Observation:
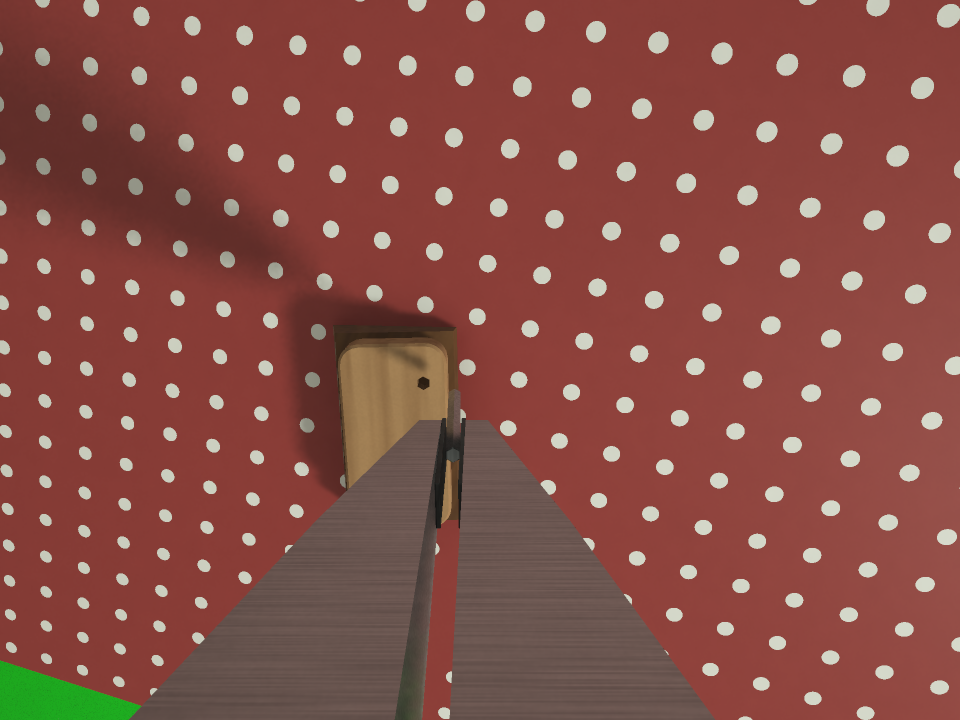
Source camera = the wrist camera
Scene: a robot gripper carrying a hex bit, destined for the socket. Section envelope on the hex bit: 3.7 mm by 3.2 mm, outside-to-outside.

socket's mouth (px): (423, 383)
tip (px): (454, 394)
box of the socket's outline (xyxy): [417, 376, 429, 389]
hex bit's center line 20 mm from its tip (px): (453, 422)
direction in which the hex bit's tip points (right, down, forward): [-0.03, -0.28, 0.96]
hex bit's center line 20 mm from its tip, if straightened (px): (452, 420)
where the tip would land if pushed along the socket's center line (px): (455, 383)

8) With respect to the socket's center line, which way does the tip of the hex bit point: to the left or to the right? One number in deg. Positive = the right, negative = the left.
-1

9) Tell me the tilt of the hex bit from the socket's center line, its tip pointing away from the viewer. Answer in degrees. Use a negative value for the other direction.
-1
